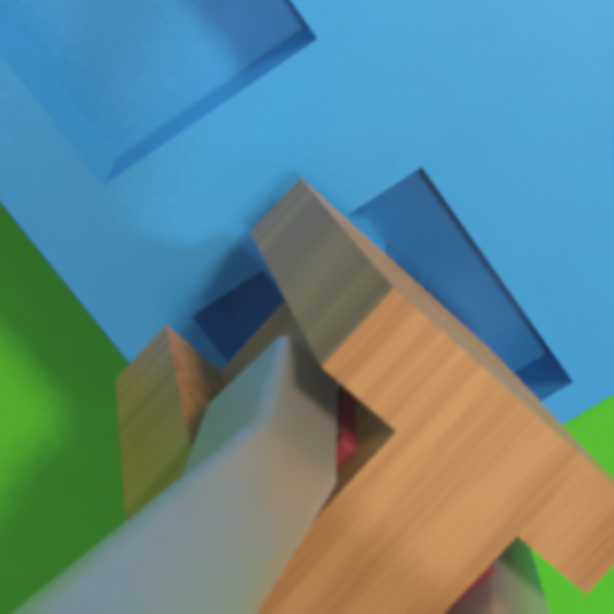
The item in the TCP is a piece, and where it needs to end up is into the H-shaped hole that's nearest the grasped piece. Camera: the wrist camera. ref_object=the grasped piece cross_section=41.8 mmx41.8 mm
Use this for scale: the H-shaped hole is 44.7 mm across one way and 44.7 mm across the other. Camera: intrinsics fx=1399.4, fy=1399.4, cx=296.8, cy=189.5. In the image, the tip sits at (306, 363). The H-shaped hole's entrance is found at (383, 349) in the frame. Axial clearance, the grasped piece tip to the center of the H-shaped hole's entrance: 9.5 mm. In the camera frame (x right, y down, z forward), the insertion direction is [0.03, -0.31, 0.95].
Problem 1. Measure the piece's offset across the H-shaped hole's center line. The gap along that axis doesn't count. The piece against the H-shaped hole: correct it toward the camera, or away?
away
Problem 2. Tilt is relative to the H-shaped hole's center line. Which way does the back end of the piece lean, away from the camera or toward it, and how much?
Toward the camera, 7 degrees.
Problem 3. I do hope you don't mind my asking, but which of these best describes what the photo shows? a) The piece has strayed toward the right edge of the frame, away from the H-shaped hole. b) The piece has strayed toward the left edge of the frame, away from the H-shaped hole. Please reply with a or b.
b
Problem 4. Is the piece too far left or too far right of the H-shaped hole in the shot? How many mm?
Left, 12.2 mm
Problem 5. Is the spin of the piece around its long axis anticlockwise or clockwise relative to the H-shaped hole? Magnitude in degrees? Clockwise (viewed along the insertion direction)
Anticlockwise, 11°
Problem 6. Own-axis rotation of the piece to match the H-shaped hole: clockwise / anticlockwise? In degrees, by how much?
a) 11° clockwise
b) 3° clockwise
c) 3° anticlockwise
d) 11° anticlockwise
a
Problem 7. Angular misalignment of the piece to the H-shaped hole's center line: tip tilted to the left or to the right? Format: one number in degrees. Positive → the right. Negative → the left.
-10
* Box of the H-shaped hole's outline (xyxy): [208, 179, 558, 505]
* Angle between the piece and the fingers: 13°
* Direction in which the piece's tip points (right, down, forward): [-0.15, -0.19, 0.97]
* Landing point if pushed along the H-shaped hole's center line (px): (308, 338)
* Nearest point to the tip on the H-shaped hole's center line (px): (384, 374)
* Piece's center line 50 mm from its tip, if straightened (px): (297, 540)
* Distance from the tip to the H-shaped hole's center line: 12.3 mm
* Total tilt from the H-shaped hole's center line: 13°
